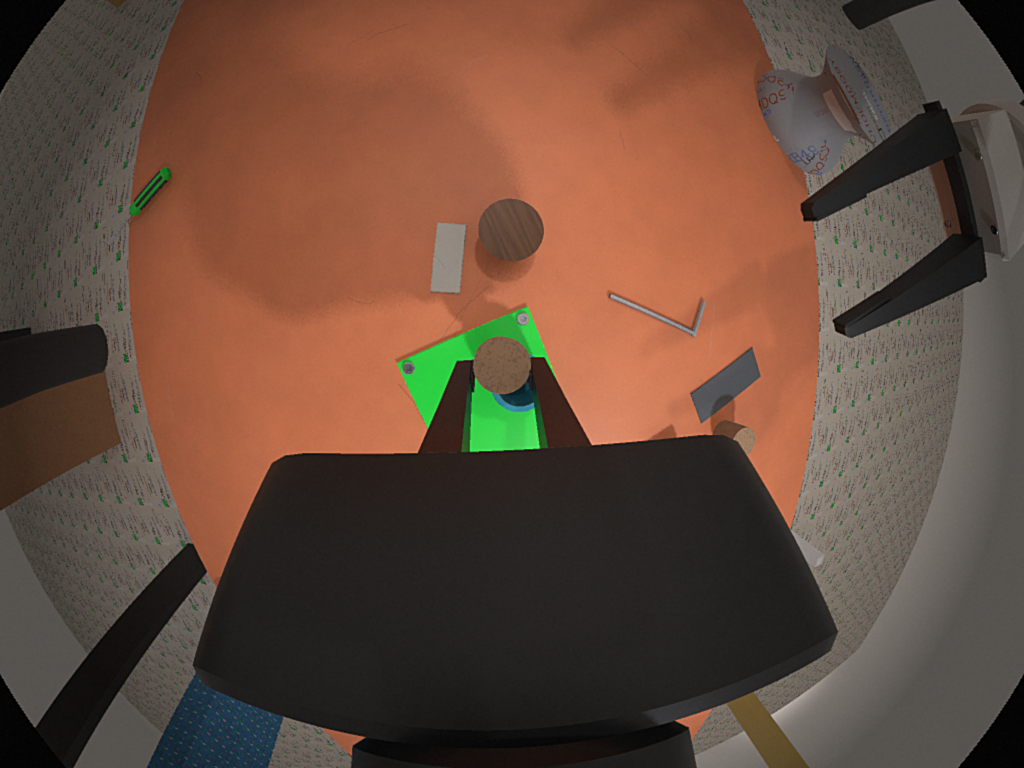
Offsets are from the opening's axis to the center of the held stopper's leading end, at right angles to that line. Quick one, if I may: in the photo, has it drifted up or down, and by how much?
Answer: Up, 12.6 mm

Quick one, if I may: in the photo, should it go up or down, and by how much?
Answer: Down, 12.6 mm

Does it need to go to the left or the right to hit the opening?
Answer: right
